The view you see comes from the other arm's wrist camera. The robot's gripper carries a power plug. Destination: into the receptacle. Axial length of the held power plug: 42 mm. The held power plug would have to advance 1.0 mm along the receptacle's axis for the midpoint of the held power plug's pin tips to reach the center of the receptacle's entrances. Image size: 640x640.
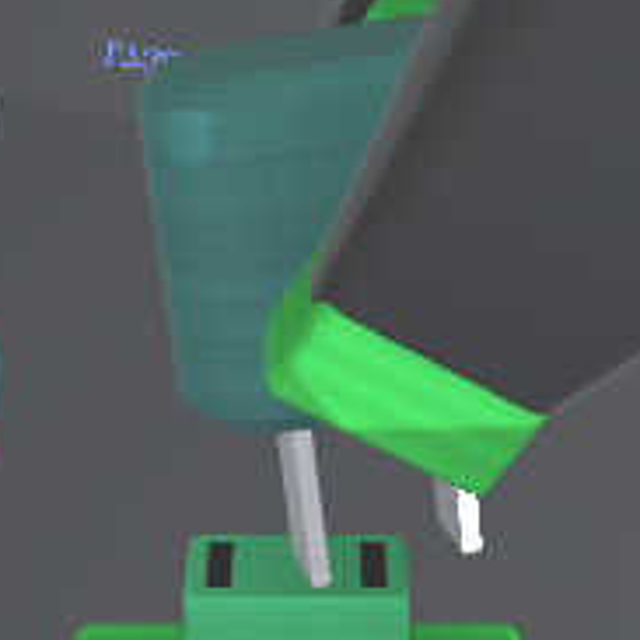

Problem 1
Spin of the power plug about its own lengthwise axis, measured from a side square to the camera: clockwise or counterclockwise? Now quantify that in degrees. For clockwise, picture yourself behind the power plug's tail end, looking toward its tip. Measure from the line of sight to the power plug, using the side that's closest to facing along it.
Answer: 14° counterclockwise
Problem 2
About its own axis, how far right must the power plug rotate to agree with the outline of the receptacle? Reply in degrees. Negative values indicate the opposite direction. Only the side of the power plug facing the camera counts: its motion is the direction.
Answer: -15
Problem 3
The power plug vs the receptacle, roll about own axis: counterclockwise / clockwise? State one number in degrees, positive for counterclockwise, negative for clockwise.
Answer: 15
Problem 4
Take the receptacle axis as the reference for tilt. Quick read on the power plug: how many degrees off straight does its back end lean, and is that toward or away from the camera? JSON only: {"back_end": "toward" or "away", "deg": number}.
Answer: {"back_end": "away", "deg": 5}
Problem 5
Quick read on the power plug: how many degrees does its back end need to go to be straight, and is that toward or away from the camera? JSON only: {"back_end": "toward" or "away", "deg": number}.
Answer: {"back_end": "toward", "deg": 5}
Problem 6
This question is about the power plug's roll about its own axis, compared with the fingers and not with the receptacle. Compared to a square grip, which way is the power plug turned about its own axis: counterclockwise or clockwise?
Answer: Counterclockwise
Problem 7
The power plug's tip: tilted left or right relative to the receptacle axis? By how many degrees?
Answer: 7° right
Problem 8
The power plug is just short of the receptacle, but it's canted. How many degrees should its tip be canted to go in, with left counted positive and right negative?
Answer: +7°
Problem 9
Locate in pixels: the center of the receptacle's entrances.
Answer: (296, 565)
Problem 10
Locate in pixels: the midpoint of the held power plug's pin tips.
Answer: (386, 556)
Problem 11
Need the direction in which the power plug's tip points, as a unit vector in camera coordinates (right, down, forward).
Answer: [0.12, 0.94, 0.33]
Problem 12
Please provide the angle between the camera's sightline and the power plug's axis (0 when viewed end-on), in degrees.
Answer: 63
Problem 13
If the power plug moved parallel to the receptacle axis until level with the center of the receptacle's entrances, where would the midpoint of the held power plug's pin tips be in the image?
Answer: (386, 567)
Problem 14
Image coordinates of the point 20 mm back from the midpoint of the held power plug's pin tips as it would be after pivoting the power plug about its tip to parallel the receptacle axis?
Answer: (391, 334)
